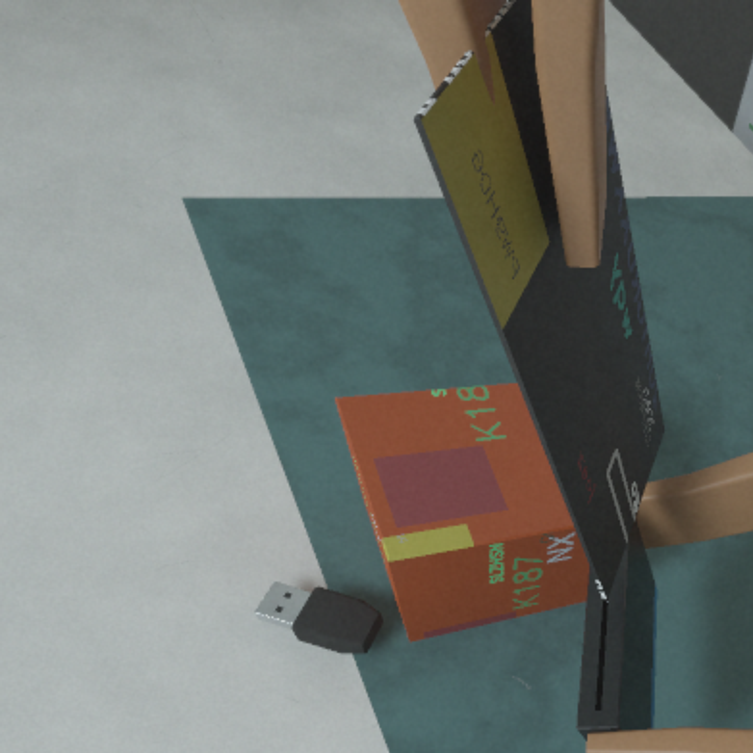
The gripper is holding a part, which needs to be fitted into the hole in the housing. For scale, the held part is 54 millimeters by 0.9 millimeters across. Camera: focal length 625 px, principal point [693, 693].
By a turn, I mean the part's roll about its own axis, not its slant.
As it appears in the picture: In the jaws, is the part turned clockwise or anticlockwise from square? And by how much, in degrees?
13 deg clockwise

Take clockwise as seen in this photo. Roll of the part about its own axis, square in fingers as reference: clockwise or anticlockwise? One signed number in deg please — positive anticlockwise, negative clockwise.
-13

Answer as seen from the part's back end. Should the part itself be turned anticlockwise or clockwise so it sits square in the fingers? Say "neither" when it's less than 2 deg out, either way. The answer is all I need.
anticlockwise
